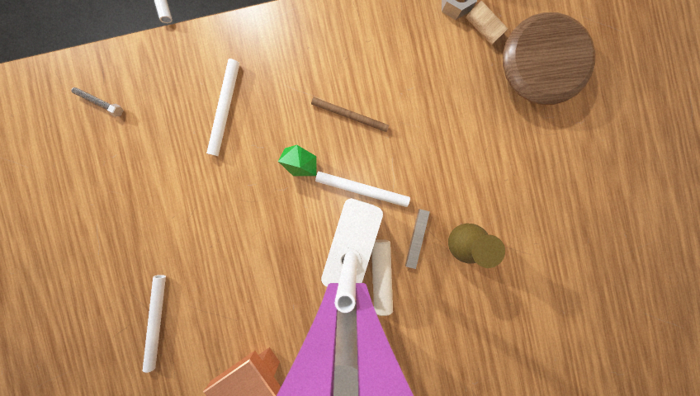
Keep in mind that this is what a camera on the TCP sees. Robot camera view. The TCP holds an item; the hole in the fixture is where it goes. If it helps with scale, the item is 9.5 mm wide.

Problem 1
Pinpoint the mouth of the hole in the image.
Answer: [348, 260]
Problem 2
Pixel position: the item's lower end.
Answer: [350, 257]
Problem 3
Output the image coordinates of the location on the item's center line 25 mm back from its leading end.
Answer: [349, 267]
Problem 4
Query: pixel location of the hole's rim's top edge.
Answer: [348, 254]
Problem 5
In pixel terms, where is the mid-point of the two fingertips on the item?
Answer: [347, 285]
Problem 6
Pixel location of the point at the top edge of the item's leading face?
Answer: [350, 251]
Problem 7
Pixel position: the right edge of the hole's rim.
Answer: [354, 260]
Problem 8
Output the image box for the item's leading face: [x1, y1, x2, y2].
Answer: [344, 251, 357, 263]
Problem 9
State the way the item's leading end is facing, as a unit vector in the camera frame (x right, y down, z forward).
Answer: [0.04, -0.03, 1.00]
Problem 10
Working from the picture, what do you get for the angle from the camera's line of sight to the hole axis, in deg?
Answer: 14
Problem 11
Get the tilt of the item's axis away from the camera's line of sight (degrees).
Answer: 14
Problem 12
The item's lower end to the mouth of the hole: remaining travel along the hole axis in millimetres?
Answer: Unclear when looking along the axis: roughly 0 to 19 mm. A look from the side would help.
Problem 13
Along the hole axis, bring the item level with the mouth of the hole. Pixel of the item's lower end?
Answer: [350, 257]
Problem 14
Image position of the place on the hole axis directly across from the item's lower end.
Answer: [348, 261]
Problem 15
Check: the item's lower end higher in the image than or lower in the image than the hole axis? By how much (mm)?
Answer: 2.8 mm higher
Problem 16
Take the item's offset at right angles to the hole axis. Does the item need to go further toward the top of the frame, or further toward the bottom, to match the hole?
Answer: Further toward the bottom
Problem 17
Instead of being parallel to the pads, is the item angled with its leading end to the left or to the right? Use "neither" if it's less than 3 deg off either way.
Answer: neither
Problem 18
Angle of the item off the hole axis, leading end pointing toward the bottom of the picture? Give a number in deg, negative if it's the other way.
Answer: -1
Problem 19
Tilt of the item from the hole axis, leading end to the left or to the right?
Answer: right
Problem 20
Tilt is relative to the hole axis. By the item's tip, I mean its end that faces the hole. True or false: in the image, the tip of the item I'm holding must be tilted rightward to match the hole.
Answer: False
